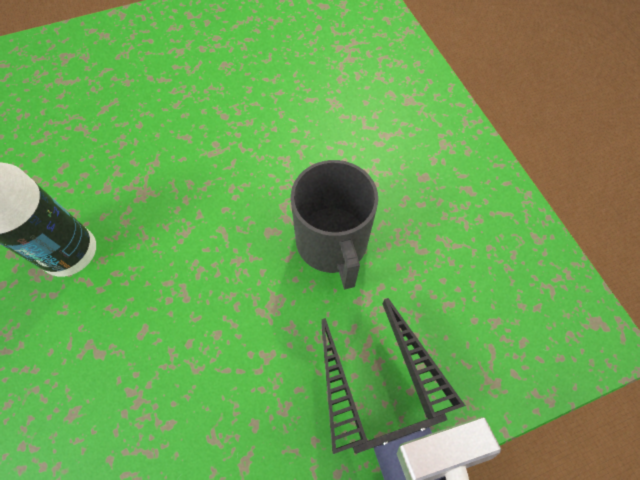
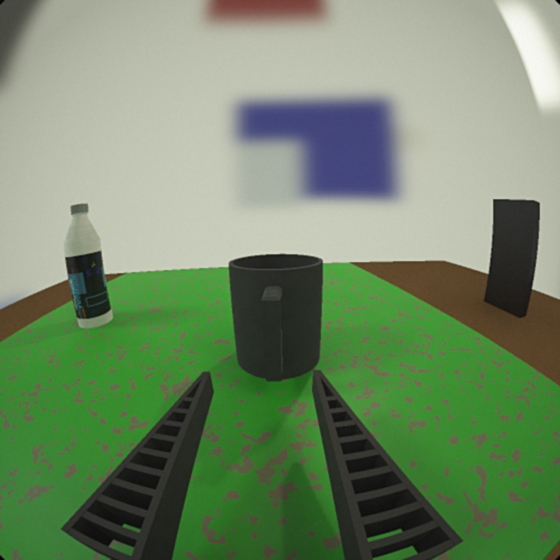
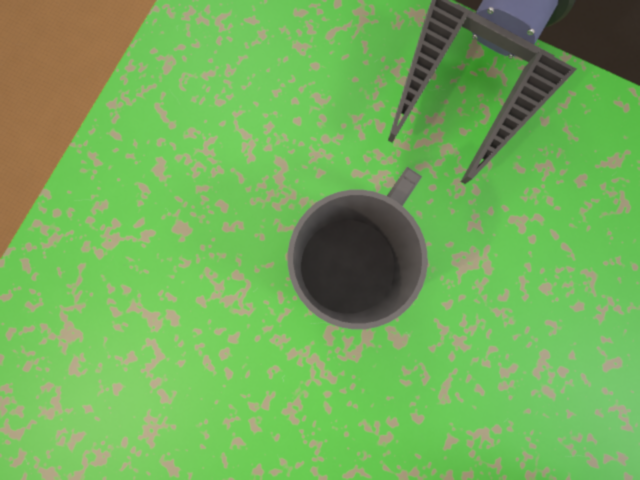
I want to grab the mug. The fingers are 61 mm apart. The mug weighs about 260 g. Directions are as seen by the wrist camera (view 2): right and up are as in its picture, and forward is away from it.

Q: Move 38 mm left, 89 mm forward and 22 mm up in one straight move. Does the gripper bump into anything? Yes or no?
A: Yes

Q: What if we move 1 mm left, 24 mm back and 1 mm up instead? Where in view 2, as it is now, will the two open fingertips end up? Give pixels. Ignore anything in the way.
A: (197, 396) and (315, 396)

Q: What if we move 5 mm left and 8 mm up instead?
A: (203, 369) and (304, 369)

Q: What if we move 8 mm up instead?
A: (211, 370) and (312, 368)

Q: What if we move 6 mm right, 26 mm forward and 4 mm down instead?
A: (230, 373) and (316, 371)
